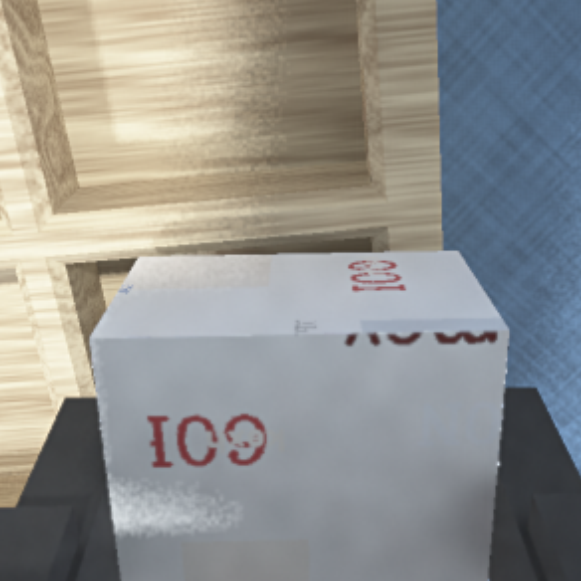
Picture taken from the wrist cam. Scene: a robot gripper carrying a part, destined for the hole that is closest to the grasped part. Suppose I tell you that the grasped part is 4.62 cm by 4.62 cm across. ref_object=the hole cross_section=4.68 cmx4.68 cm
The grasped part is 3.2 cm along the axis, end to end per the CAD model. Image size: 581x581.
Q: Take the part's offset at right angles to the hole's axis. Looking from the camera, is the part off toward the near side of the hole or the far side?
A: Near side

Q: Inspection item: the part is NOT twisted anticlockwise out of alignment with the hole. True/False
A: True

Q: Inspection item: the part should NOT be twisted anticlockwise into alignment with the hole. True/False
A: False

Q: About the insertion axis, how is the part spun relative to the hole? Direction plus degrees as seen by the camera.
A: CW 5°

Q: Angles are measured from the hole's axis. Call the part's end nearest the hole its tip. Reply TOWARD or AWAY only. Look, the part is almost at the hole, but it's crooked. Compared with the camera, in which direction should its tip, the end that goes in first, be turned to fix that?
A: TOWARD

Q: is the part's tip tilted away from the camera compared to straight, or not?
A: yes

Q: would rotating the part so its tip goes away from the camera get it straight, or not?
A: no

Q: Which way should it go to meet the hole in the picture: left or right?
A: Left

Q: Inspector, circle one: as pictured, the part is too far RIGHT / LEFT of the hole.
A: Right
